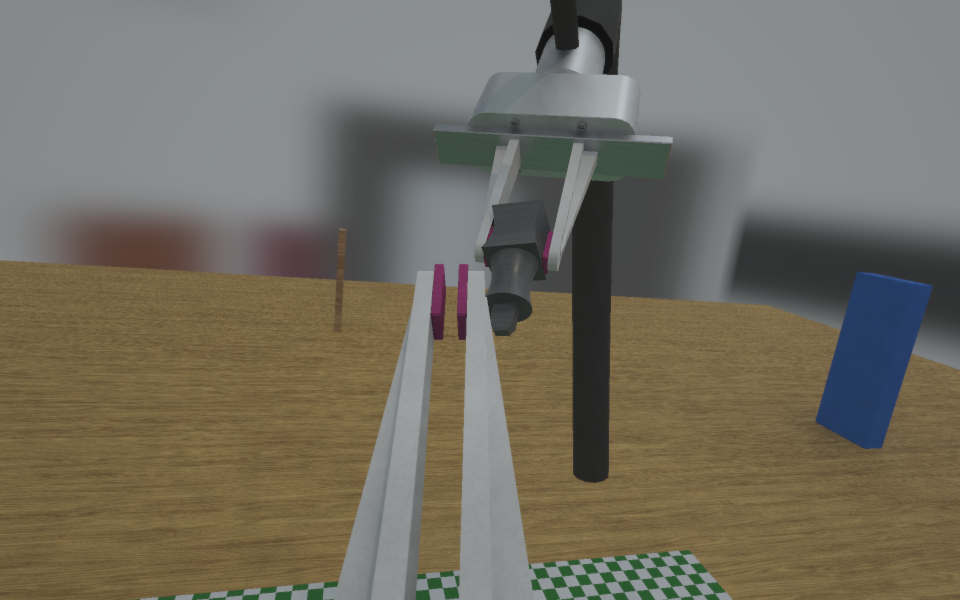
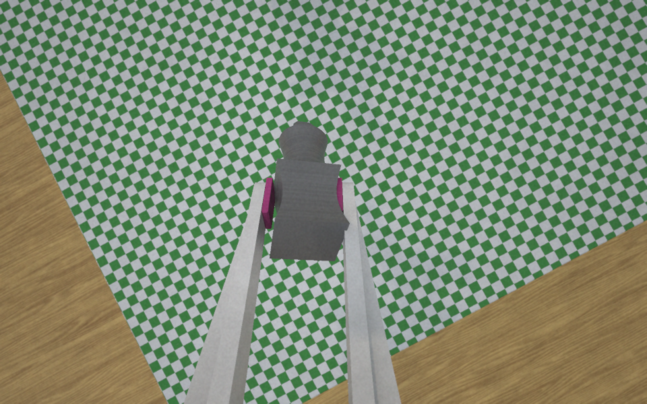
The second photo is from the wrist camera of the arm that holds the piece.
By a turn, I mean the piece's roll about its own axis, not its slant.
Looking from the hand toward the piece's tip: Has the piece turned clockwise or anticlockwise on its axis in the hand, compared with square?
Clockwise

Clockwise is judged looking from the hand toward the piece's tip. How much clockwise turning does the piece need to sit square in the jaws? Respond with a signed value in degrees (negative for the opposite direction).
-11

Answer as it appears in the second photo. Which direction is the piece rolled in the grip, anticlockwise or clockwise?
Clockwise
